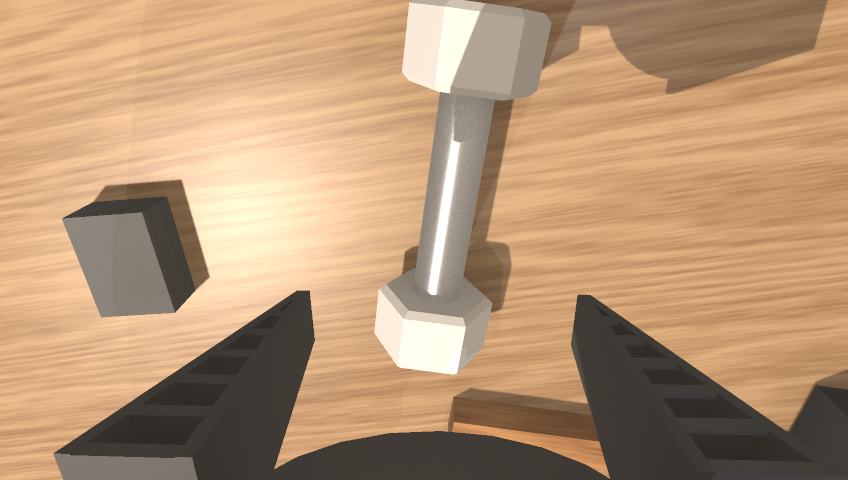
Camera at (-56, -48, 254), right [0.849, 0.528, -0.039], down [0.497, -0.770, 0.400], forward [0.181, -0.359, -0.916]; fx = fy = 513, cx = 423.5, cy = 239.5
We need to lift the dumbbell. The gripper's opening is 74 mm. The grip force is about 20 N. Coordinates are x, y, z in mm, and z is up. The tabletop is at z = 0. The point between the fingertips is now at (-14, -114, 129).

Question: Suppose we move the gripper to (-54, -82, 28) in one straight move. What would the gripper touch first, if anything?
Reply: The dumbbell

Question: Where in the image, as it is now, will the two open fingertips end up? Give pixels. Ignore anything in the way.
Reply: (318, 92) and (491, 92)
